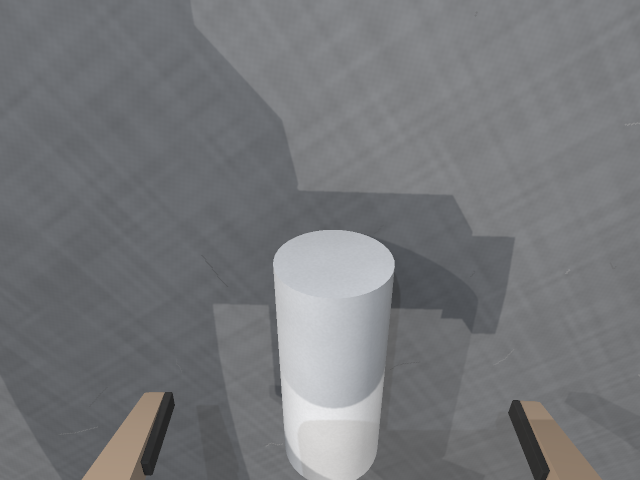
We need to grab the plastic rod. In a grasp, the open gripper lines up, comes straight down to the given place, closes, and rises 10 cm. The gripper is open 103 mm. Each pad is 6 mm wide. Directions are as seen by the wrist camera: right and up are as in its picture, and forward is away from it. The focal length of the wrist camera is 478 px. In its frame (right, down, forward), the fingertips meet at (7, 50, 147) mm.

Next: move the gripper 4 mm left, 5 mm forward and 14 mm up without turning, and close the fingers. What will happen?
It's held firmly, and lifts cleanly.

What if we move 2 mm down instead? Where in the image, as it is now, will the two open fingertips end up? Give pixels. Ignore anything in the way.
(174, 404) and (509, 412)

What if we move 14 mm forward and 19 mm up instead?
(187, 326) and (492, 334)

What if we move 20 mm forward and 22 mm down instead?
(191, 441) and (487, 448)
